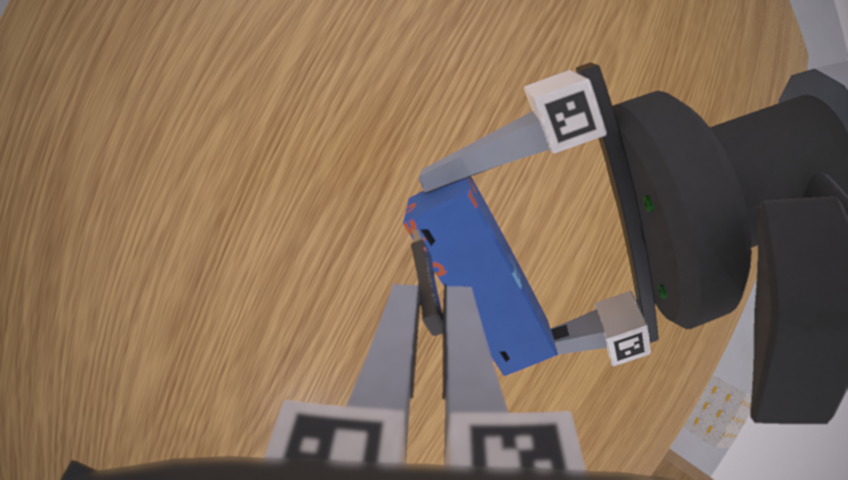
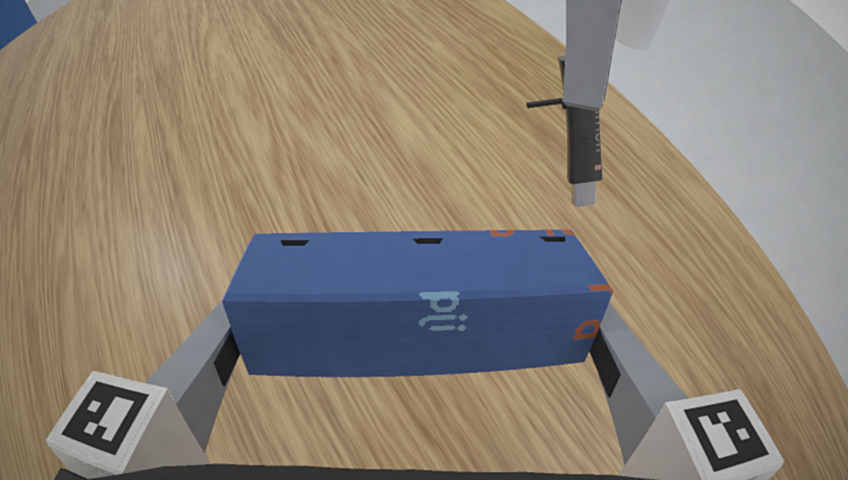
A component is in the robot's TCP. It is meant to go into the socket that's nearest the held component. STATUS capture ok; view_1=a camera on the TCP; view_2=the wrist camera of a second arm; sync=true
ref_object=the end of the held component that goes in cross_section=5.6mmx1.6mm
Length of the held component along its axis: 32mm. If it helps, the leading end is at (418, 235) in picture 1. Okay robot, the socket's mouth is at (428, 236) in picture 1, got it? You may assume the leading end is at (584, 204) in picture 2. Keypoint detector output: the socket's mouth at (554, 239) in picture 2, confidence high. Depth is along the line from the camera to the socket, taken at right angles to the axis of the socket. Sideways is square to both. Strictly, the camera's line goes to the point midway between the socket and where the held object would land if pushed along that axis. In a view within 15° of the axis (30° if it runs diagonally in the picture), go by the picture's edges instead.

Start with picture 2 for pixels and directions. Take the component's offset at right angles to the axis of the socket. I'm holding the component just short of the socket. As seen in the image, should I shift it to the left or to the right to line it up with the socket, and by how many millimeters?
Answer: To the left, 4.8 mm

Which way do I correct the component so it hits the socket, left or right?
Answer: left

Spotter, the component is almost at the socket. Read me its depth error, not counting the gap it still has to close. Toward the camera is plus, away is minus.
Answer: -2.4 mm

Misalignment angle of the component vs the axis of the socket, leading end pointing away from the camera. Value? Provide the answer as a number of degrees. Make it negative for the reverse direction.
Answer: 10

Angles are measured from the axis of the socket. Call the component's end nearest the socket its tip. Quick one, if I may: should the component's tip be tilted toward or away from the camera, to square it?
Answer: Toward

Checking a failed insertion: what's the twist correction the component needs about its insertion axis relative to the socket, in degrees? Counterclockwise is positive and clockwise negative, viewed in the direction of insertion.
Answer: 8°

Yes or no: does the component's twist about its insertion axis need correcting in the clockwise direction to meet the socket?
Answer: No

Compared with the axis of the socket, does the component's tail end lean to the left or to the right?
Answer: Left

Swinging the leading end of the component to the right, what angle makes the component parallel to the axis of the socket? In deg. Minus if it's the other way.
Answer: -12
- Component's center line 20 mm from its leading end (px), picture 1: (428, 287)
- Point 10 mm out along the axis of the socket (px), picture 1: (427, 252)
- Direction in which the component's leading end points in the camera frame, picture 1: [-0.12, -0.62, 0.77]
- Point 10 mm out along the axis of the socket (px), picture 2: (563, 198)
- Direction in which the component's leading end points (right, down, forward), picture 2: [0.22, 0.78, 0.58]
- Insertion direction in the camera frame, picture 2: [-0.04, 0.84, 0.53]
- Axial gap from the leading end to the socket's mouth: 8.9 mm
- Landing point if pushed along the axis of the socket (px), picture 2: (575, 239)
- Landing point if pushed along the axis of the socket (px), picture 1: (420, 221)
